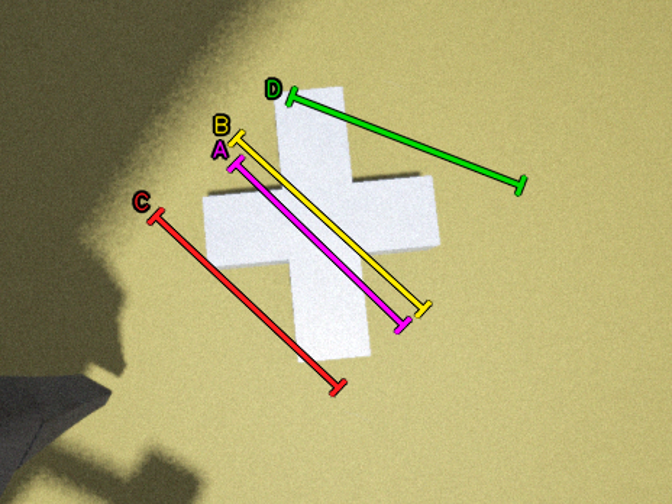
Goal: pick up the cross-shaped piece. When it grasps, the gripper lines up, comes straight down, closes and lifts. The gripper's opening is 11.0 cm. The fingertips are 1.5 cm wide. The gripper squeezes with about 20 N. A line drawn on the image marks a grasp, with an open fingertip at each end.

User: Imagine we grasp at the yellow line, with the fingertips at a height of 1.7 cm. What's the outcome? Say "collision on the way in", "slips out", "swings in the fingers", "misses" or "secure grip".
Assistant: secure grip
